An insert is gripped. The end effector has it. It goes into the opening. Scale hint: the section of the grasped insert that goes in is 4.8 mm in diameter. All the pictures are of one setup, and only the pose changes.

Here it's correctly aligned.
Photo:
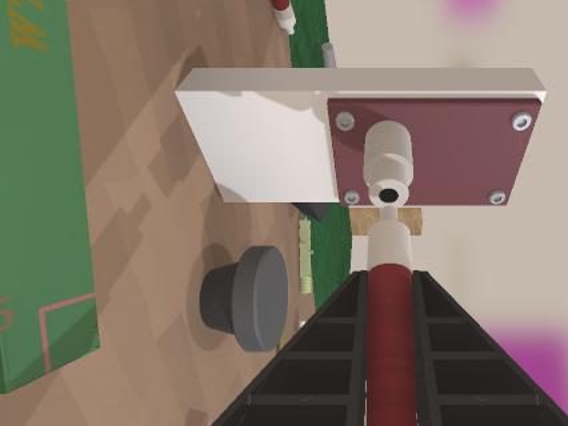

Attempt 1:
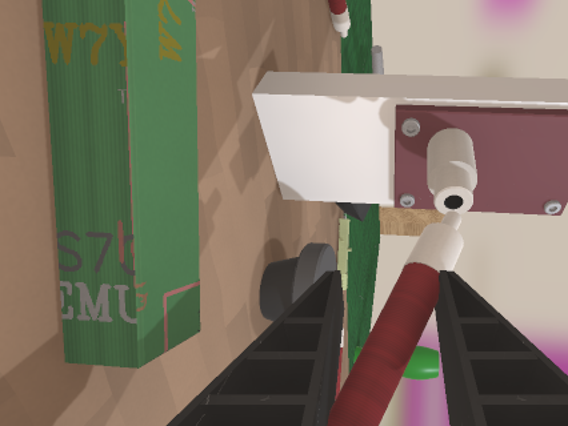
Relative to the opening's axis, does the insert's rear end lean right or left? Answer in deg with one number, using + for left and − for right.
20
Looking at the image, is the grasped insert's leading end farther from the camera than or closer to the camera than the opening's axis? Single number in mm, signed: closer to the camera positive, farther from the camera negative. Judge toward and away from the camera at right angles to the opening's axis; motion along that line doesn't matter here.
3.5
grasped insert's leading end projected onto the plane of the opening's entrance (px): (451, 193)

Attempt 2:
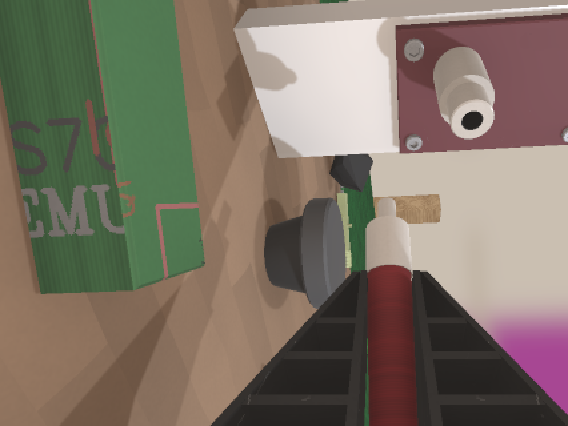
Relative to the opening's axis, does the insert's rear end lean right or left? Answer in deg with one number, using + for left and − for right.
0
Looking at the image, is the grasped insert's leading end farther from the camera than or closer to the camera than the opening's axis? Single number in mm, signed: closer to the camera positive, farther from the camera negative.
-10.0
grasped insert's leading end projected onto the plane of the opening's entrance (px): (386, 166)

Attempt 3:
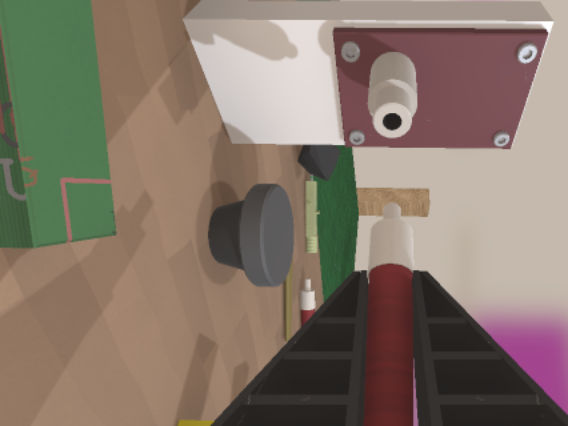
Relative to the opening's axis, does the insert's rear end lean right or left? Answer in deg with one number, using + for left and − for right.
0
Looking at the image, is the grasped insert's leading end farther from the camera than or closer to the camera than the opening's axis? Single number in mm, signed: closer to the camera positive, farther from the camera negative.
-11.1
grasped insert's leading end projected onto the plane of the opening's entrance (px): (392, 152)

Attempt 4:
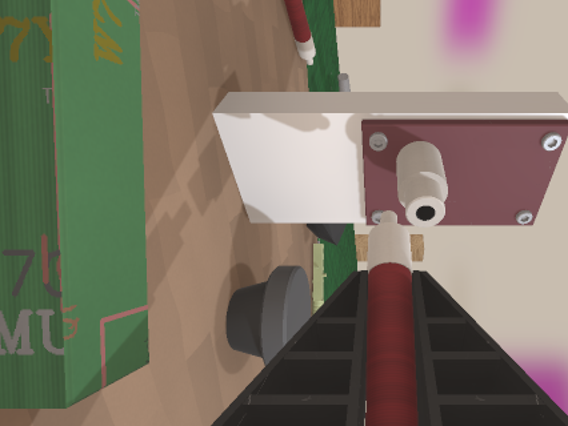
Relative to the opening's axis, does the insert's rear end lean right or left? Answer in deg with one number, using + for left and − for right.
0
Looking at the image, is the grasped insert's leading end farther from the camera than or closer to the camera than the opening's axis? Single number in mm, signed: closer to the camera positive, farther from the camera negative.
2.3
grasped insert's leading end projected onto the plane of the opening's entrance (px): (388, 210)

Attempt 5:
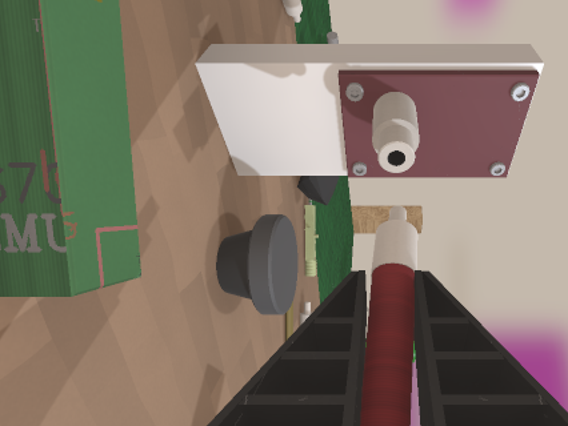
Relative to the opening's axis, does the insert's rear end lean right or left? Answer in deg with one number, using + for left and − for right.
4
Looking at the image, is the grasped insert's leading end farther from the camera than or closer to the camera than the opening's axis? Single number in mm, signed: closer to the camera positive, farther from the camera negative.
-2.7
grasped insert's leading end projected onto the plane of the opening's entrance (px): (396, 165)

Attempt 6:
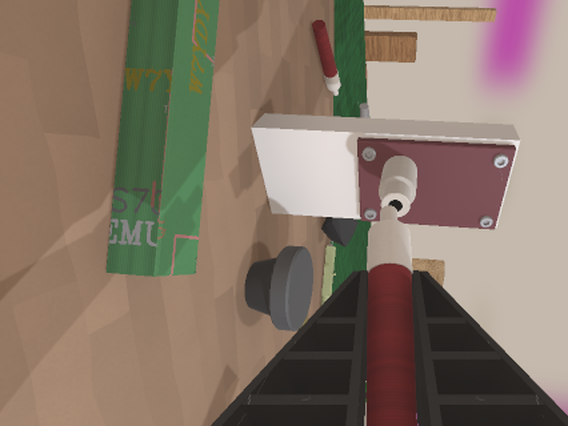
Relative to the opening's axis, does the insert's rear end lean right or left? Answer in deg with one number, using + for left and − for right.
-7
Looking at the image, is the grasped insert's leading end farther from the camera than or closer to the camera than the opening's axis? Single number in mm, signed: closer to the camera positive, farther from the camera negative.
22.3
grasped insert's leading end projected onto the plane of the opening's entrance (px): (397, 154)

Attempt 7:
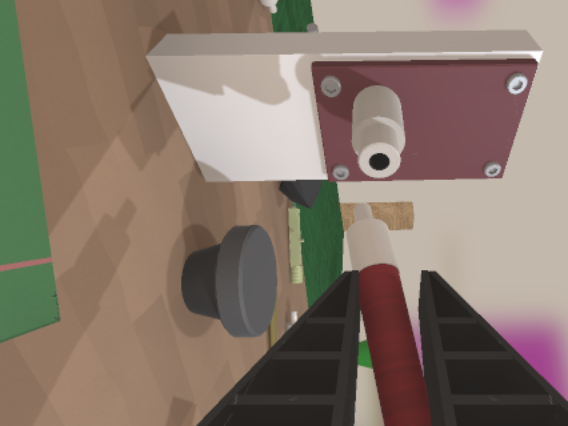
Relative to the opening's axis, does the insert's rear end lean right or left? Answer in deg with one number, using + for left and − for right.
-9
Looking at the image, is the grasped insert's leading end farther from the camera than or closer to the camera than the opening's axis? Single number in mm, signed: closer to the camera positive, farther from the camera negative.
-8.8
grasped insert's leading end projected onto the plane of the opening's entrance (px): (362, 186)
